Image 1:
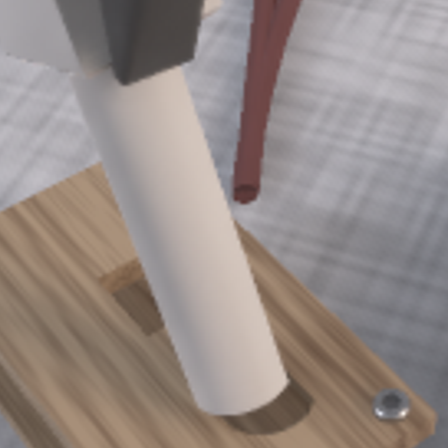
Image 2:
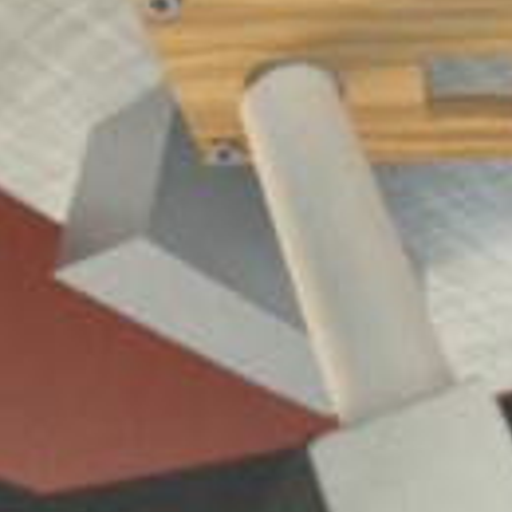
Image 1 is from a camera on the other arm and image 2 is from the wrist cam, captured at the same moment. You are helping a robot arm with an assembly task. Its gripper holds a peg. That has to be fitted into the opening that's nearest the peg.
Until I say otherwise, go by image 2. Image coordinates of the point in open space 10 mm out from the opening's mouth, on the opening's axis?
(289, 139)
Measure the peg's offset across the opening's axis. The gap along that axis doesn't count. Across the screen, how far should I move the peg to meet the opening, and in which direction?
1.1 mm to the right
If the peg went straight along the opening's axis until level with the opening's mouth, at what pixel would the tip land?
(292, 80)
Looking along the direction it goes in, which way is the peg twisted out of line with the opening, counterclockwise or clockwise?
It's twisted 5° counterclockwise out of line.
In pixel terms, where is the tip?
(288, 101)
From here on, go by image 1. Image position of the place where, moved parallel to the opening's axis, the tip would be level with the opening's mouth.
(244, 400)
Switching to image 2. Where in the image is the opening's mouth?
(296, 93)
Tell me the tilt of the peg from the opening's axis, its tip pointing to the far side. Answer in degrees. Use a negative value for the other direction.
8
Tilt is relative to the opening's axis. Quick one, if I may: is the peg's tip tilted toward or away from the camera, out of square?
Away
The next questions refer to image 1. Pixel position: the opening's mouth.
(261, 390)
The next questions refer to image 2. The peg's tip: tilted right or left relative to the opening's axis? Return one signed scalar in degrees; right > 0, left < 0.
-21
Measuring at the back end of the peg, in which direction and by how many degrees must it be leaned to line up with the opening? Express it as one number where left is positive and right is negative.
+21°
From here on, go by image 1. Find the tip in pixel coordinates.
(242, 383)
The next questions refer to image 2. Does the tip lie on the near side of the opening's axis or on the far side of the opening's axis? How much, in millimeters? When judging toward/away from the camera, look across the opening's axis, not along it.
3.6 mm to the near side
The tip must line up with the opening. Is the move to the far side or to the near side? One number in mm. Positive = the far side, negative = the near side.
3.6
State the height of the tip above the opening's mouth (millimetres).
4.9
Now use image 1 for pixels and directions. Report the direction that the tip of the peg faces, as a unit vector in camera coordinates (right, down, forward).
[0.26, 0.82, 0.51]
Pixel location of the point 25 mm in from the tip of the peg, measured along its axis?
(196, 260)
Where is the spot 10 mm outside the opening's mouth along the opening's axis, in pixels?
(258, 354)
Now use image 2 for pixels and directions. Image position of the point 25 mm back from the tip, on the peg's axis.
(329, 215)
